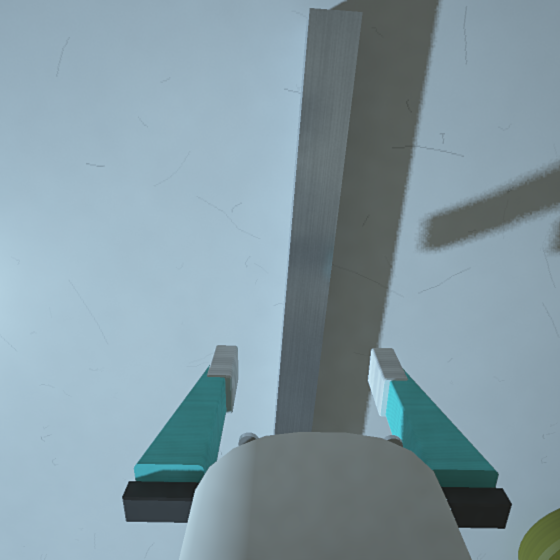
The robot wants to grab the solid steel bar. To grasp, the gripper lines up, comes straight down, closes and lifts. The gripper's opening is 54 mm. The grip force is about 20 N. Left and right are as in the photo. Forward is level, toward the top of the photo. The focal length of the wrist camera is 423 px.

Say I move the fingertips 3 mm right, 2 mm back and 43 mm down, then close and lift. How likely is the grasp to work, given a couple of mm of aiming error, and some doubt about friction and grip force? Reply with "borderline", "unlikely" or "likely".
borderline

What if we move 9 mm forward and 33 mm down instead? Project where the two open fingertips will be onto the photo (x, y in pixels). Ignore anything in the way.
[244, 310] and [357, 312]

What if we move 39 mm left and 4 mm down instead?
[147, 356] and [275, 358]

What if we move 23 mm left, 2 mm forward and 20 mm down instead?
[192, 335] and [310, 337]

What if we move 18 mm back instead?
[239, 399] and [366, 401]
